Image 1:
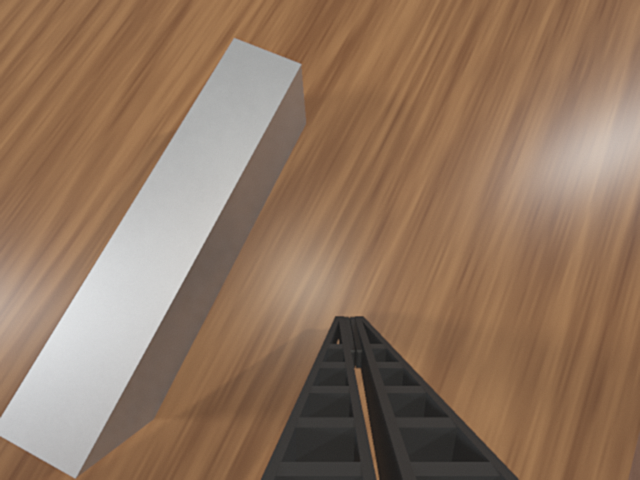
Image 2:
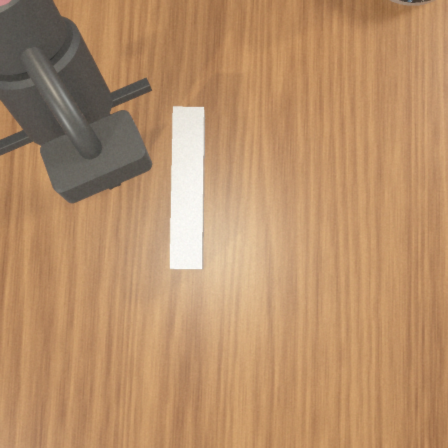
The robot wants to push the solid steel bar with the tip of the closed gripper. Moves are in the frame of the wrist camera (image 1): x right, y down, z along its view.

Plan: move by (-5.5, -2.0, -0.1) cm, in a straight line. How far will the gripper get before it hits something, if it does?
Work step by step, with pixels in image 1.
Path of the gripper's tip: (349, 323) to (190, 267)
Height above the table: 0.6 cm to 1.1 cm
After 4.2 cm, a finger hits the solid steel bar at (173, 296).
Answer: About 4.2 cm
